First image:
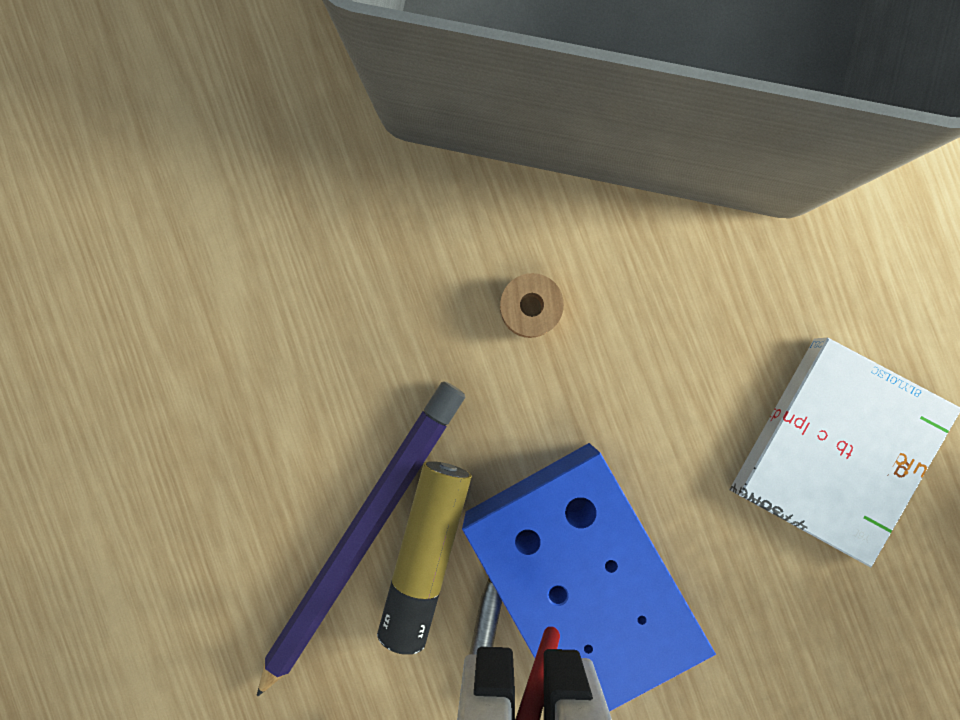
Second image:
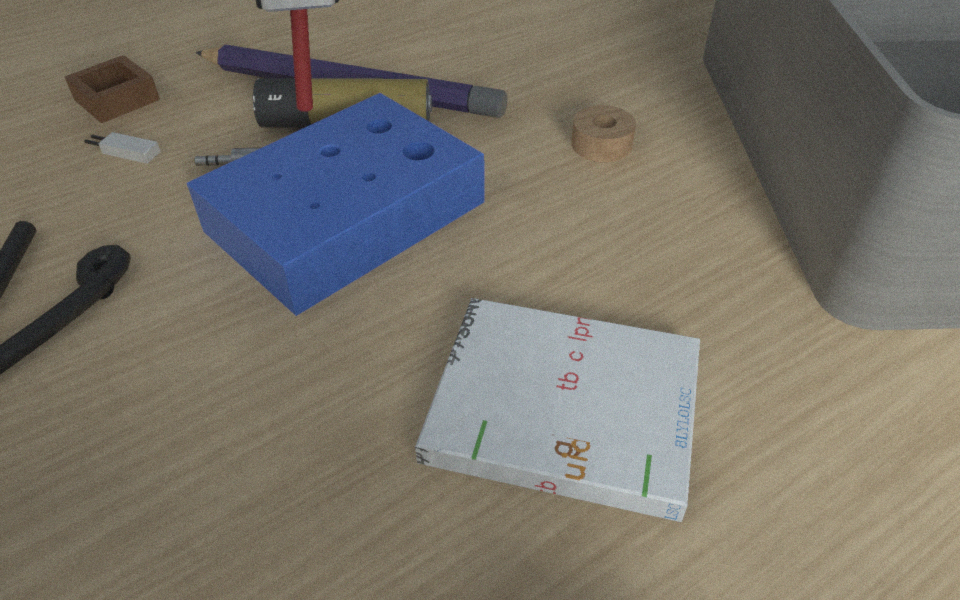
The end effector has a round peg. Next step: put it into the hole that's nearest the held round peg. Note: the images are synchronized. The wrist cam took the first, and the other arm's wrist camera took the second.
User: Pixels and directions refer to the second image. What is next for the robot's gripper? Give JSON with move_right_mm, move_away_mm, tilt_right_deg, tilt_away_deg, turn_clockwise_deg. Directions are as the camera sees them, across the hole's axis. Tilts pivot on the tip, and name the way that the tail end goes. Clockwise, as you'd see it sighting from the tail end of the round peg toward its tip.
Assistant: {"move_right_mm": 5.5, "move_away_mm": -3.6, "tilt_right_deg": -7, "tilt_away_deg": -13, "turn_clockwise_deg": 0}
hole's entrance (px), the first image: (558, 595)
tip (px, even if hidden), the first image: (551, 634)
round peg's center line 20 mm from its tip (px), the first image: (543, 664)
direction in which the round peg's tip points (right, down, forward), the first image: [0.27, 0.12, 0.96]
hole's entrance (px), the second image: (330, 150)
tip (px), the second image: (305, 109)
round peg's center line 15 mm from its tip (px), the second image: (302, 61)
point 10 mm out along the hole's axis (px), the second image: (325, 124)
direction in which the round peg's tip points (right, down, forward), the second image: [-0.05, 0.86, 0.51]
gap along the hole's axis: 14.0 mm
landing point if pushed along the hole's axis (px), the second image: (312, 146)
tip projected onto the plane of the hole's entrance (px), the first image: (547, 611)
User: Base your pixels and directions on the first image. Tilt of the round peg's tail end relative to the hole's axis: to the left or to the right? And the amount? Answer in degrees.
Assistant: 11 degrees left
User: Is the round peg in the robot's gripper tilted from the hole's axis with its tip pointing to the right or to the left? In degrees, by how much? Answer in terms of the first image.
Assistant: 11 degrees right
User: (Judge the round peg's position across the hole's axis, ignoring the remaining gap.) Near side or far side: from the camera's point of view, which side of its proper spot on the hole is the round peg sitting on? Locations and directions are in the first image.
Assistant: Far side
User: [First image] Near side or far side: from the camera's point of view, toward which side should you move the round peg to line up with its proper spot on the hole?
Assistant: Near side
